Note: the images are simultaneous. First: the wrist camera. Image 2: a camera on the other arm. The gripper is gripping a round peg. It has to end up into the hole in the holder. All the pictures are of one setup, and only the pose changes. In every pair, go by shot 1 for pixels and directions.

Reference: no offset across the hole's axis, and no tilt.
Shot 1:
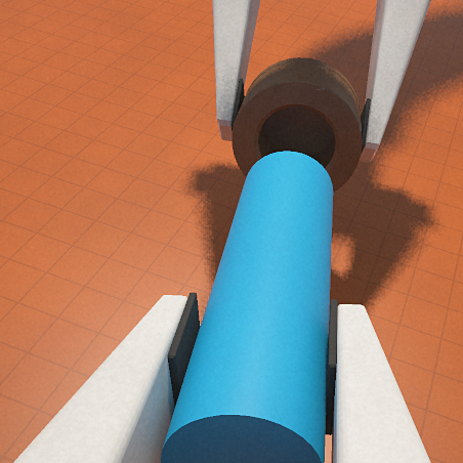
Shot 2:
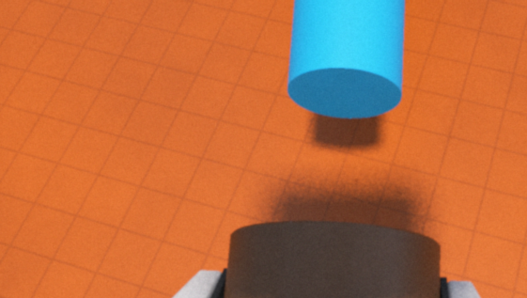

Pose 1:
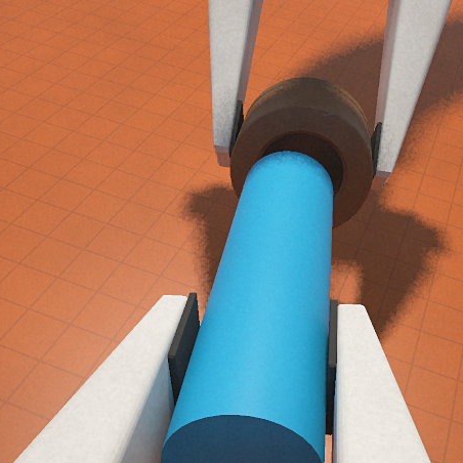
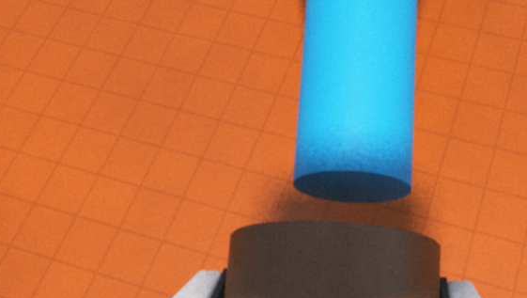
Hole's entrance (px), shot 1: x=300, y=174

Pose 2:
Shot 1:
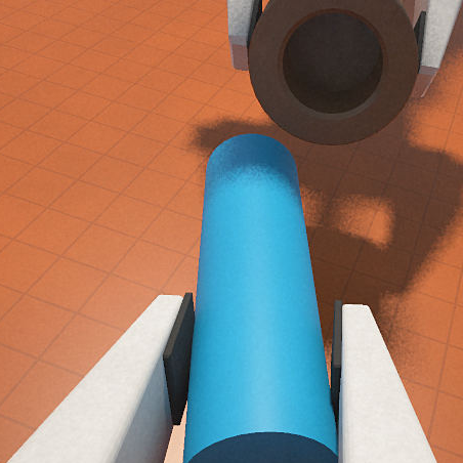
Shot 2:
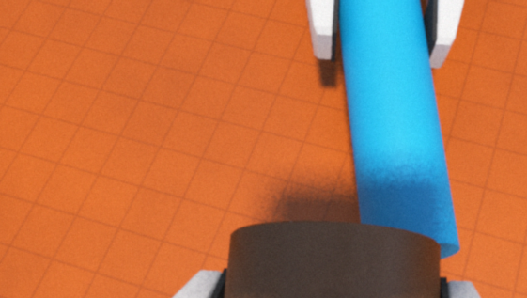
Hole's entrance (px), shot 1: x=332, y=67

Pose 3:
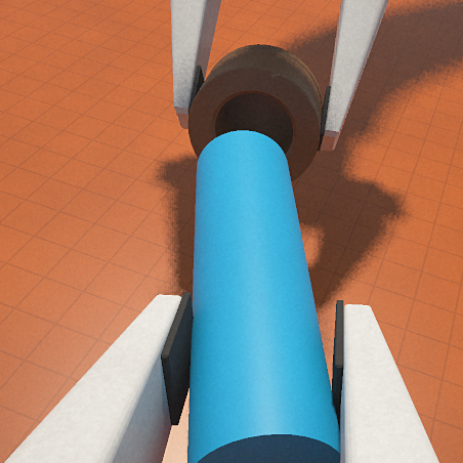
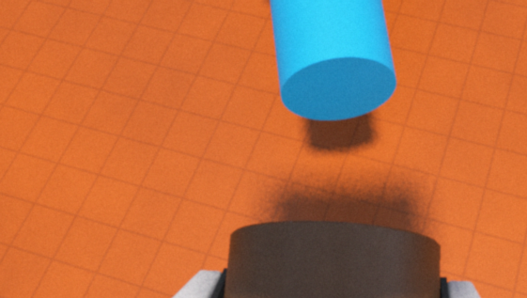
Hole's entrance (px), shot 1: x=253, y=132
